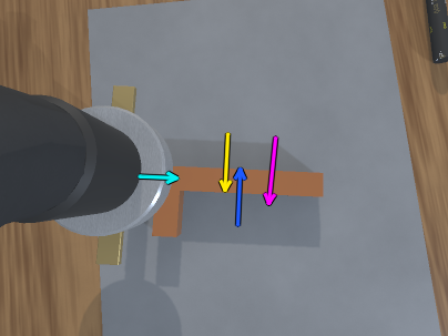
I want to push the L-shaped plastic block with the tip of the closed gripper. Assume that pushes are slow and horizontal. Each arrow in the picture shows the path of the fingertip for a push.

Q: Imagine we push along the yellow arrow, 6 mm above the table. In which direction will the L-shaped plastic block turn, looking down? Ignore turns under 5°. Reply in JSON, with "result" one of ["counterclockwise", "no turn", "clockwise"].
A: {"result": "no turn"}
